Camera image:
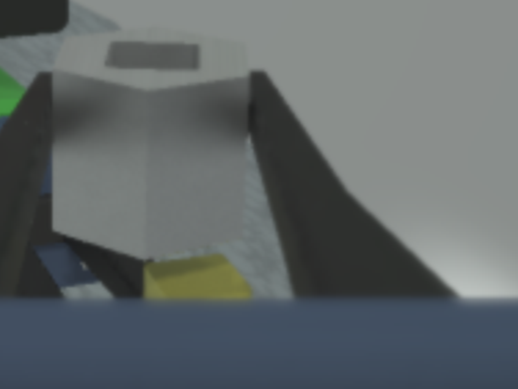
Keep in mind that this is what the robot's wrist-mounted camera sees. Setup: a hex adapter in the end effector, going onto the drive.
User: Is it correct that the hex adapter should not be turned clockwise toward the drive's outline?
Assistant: Yes
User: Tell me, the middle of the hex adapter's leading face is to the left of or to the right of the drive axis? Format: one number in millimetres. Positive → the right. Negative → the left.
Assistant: -7.1
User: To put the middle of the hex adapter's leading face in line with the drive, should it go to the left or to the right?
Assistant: right
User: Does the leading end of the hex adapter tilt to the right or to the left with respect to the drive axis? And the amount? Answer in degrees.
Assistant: 1° left
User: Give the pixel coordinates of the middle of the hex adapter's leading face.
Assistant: [149, 212]
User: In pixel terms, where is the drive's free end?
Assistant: [197, 277]
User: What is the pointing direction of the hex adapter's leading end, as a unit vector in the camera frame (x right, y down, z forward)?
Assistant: [-0.02, 0.98, 0.19]
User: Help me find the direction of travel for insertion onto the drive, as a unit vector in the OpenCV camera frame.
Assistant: [0.00, 0.98, 0.18]
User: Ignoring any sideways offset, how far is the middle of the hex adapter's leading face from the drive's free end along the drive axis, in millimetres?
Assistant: 9.2 mm
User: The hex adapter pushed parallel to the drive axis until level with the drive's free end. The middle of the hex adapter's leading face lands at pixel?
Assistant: [149, 271]
